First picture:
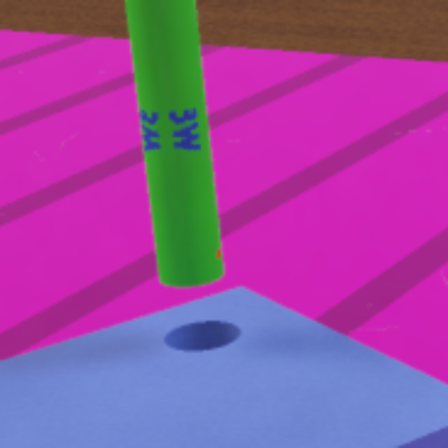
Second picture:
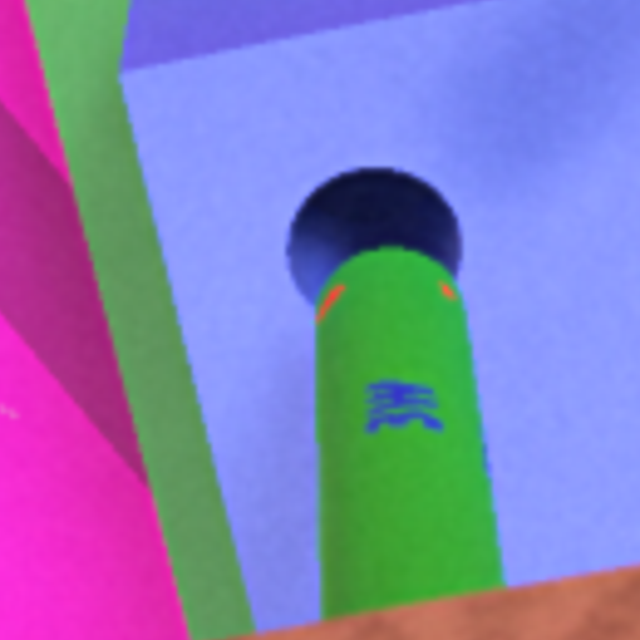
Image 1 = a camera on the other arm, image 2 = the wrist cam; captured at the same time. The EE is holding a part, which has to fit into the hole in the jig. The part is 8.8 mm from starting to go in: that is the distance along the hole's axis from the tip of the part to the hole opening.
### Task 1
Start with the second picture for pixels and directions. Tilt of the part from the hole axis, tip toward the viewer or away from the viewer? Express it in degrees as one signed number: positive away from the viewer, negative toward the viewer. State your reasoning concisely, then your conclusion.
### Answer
If it were straight, the part would be seen about 23° from end-on
It's seen about 23° from end-on
Its rear end leans 23 - 23 = 0°
So: 0

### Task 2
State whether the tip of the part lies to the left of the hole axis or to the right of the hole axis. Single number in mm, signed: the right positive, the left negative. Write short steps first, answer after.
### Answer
Tip at [390, 320], hole at [374, 249]
Gap along the axis ≈ 8.8 mm
Pushed straight in, it lands at [384, 260]
Its miss has a component of 8.4 px to the right
Scale that way ≈ 17.46 px/mm
Offset = 8.4 / 17.46 = 0.5 mm
So: 0.5

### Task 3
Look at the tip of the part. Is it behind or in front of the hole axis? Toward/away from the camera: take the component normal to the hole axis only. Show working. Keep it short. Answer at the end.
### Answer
The second picture: tip at [390, 320], hole at [374, 249]
The first picture: tip at [191, 275], hole at [202, 335]
Let g be the gap along the axis, d the offset away from the second picture's camera, and s the offset to the right in the second picture
s ≈ 0.5 mm
In the second picture it looks 3.9 mm out along the axis: 0.37 g + 0.93 d = 3.9
In the first picture it looks 7.9 mm out along the axis: 0.92 g - 0.15 d - 0.35 s = 7.9
Solving: g = 8.9 mm, d = 0.7 mm
So: Behind

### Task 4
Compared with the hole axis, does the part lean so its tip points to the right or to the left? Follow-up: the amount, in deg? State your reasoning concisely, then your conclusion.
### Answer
Tip at [390, 320]
30 mm back along its center line: [411, 574]
If it were straight, that would be at [416, 577]
The difference has a component of 4.9 px to the left
At about 22.12 px/mm, that's 4.9 / 22.12 = 0.2 mm
Its rear end leans asin(0.2 / 30) = 0° that way
So: 0 deg
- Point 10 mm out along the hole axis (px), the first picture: [194, 265]
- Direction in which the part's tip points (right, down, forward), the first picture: [0.04, 0.93, 0.36]
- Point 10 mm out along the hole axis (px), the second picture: [381, 316]
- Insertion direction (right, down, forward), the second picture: [-0.01, -0.51, 0.86]
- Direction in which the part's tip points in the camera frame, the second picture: [-0.01, -0.50, 0.86]
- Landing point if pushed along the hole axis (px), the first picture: [199, 338]

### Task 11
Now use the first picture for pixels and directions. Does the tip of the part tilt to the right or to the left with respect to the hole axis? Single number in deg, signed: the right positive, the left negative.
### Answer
0
